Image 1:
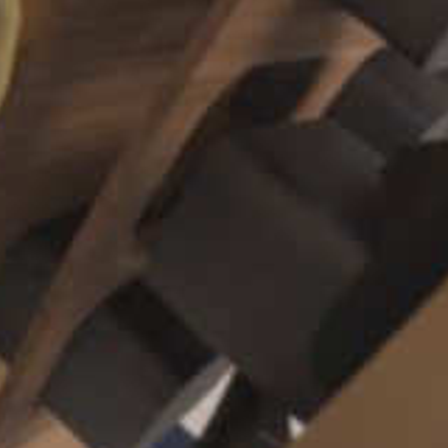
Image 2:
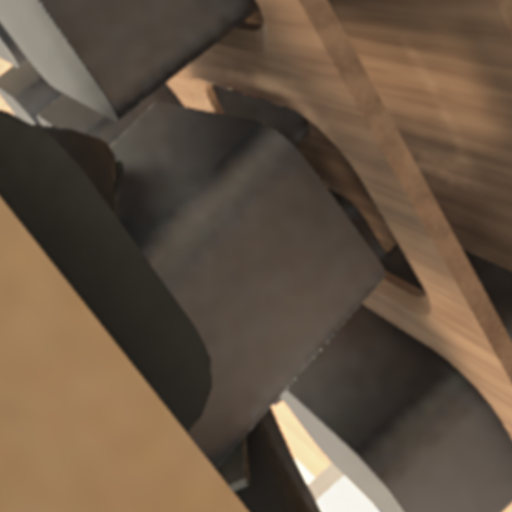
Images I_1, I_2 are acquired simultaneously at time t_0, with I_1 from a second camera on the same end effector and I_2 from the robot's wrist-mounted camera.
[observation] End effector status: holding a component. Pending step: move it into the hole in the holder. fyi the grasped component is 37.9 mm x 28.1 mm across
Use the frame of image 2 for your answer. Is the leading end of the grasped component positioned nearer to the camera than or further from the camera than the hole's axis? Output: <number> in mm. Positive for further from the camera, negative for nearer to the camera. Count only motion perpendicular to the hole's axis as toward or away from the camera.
-4.4
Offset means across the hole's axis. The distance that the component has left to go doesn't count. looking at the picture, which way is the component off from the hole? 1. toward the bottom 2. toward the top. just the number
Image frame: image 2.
2
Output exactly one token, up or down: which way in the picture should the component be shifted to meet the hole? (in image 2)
down
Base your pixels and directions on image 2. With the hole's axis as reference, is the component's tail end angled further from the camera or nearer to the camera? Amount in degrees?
3° nearer
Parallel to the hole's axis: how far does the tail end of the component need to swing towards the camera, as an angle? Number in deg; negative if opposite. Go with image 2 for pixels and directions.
-3
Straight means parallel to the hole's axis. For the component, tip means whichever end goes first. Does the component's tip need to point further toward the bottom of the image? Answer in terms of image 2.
Yes
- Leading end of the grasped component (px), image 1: (242, 194)
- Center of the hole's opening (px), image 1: (244, 145)
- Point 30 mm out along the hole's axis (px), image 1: (390, 271)
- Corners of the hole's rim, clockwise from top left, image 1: (233, 75), (346, 57), (251, 191), (122, 254)
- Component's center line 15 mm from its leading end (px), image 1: (314, 255)
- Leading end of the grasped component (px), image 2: (260, 184)
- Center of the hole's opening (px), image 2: (299, 190)
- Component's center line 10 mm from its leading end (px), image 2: (211, 236)
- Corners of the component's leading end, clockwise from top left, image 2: (143, 97), (281, 124), (400, 288), (246, 225)
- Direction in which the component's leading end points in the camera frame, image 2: [0.68, -0.70, 0.21]
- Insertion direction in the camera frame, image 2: [0.76, -0.63, 0.16]
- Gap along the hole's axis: 4.9 mm
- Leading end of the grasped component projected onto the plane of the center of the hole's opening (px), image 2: (287, 162)
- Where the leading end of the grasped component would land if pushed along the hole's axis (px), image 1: (220, 174)
